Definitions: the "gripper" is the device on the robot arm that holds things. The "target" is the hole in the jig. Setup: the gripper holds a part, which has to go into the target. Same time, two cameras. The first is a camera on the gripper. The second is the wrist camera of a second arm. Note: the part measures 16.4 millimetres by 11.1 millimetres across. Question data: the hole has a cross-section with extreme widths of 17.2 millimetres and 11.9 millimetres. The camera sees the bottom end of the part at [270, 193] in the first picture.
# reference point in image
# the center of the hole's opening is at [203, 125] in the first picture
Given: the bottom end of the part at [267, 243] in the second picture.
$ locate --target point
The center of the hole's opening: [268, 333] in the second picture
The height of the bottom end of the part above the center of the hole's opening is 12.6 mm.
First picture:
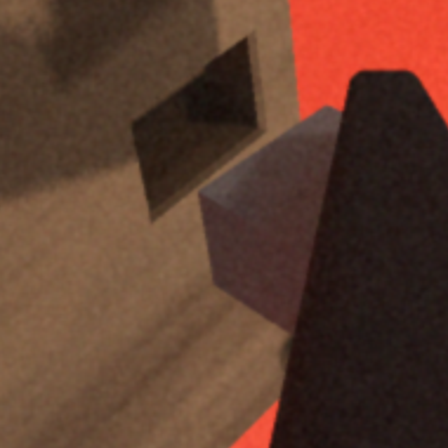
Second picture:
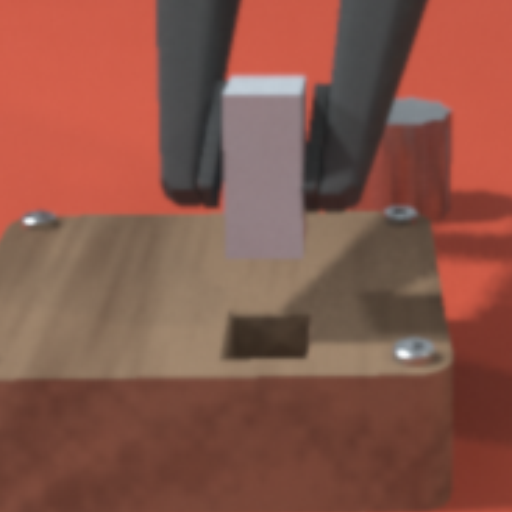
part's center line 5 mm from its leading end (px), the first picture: [309, 215]
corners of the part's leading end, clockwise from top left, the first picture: [197, 190], [326, 103], [332, 195], [213, 284]
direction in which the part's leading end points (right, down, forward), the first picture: [-0.73, -0.38, 0.57]
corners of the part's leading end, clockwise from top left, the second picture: [234, 229], [307, 229], [303, 258], [225, 258]
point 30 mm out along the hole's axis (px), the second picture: [264, 139]
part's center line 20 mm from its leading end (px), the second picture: [265, 111]
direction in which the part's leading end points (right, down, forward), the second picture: [0.00, 0.98, 0.19]
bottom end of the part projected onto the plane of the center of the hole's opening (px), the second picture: [269, 321]
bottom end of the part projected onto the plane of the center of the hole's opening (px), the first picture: [173, 148]
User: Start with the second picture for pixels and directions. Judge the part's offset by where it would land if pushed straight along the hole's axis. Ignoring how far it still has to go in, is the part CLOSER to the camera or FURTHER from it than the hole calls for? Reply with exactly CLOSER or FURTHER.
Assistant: FURTHER
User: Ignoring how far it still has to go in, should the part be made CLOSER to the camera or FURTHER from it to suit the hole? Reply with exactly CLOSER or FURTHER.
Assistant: CLOSER
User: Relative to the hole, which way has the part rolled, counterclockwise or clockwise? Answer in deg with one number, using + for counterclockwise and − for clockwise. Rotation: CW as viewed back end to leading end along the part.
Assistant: -0.7
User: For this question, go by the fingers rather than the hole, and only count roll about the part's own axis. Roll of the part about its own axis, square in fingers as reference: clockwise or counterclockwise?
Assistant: counterclockwise
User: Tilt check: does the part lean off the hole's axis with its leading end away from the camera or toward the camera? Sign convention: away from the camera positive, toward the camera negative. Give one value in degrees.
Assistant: -4.9
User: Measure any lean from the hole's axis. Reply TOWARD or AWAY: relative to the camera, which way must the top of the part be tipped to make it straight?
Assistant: TOWARD
